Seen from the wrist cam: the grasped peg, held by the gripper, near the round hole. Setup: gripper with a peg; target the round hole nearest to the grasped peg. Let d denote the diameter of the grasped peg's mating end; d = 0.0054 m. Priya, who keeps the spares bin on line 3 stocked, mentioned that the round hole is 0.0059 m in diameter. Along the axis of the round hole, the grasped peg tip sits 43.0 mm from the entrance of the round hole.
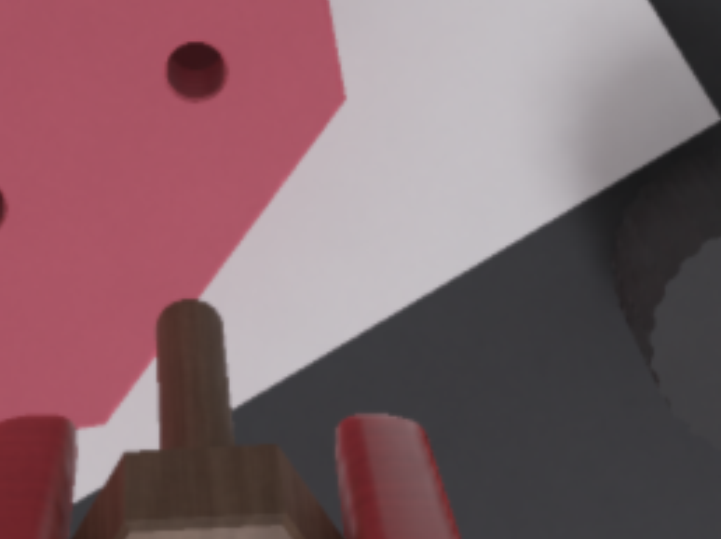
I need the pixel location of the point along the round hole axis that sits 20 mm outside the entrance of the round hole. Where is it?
(194, 138)

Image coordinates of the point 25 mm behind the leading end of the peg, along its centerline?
(201, 515)

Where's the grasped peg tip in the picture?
(189, 328)

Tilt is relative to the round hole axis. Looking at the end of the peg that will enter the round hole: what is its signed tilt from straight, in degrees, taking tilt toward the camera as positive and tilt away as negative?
5°

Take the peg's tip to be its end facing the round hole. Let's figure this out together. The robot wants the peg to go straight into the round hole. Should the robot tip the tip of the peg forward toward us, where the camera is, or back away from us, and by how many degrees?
Back away from us, 5 degrees.

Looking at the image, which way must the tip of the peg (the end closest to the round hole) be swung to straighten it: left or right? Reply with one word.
right

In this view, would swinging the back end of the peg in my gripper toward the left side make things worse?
No

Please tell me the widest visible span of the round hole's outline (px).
60 px

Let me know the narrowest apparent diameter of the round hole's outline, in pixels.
57 px

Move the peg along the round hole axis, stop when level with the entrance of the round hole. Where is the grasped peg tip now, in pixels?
(193, 146)

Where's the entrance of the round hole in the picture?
(195, 70)

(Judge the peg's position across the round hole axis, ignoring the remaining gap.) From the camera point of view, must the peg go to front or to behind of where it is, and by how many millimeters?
To front, 7.8 mm

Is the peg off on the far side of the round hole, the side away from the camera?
Yes
